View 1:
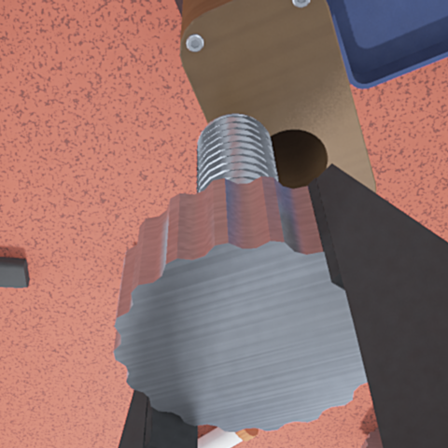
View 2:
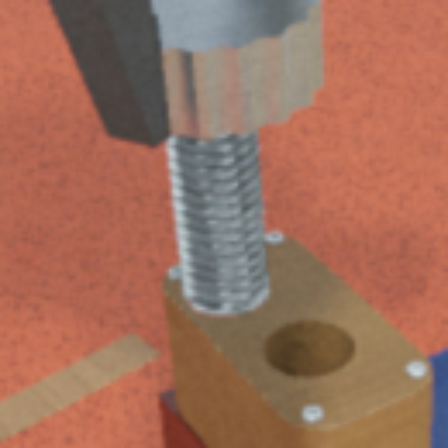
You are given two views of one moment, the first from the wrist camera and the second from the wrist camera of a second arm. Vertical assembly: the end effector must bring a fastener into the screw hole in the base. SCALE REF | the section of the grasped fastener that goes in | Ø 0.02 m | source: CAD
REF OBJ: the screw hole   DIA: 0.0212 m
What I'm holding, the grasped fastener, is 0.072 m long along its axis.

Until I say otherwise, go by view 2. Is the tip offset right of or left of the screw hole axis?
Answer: left
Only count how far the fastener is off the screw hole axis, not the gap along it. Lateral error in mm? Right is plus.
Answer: -17.9 mm
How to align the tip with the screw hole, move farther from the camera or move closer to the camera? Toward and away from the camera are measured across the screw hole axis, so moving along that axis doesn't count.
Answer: closer
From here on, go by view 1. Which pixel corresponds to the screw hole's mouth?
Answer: (290, 163)
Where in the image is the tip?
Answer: (233, 146)
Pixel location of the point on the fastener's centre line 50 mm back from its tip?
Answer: (243, 268)
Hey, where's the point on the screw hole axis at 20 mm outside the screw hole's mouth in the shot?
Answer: (298, 202)
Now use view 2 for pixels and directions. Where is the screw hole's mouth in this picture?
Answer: (309, 348)
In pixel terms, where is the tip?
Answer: (226, 292)
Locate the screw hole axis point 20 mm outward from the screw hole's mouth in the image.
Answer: (305, 277)
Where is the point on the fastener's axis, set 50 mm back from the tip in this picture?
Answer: (209, 96)
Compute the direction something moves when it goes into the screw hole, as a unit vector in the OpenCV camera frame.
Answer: [-0.01, 0.76, 0.65]
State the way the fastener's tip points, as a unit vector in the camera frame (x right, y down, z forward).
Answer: [-0.01, 0.76, 0.65]
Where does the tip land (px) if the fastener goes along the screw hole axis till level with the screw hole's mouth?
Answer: (229, 328)
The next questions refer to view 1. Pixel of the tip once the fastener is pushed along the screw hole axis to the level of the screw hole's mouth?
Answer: (232, 128)
